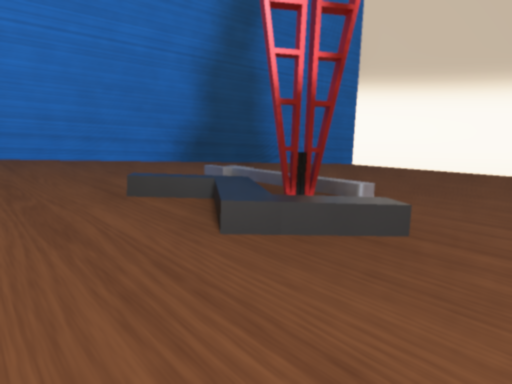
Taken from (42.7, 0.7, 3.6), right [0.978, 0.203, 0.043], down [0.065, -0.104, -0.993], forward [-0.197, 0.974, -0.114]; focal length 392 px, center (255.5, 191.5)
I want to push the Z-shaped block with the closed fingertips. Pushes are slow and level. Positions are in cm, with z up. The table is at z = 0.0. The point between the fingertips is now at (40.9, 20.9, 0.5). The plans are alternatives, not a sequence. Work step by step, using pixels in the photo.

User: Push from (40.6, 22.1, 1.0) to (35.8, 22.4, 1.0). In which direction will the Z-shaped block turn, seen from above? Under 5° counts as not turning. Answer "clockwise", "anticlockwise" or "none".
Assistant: Center of mass: (237, 196)
Path: (295, 195) to (213, 189)
Looking along the push, its line passes 0.2 cm right of the center of mass.
That leaves almost no lever to turn it.
Answer: none

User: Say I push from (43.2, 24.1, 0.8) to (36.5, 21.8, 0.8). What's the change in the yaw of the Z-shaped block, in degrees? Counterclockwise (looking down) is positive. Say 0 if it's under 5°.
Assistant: Center of mass: (237, 196)
Path: (342, 197) to (223, 194)
The line of the push goes through the center of mass.
That leaves almost no lever to turn it.
Answer: 0

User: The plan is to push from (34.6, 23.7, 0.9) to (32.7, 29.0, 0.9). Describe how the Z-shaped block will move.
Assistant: Center of mass: (237, 196)
Path: (201, 187) to (202, 179)
Looking along the push, its line passes 2.1 cm left of the center of mass.
Pushing on the left turns it clockwise.
Answer: It slides, and turns clockwise by about 5° (seen from above).

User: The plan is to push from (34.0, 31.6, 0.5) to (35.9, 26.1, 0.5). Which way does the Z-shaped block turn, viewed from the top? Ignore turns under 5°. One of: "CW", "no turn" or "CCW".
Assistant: Center of mass: (237, 196)
Path: (227, 183) to (232, 191)
The line of the push goes through the center of mass.
That leaves almost no lever to turn it.
Answer: no turn
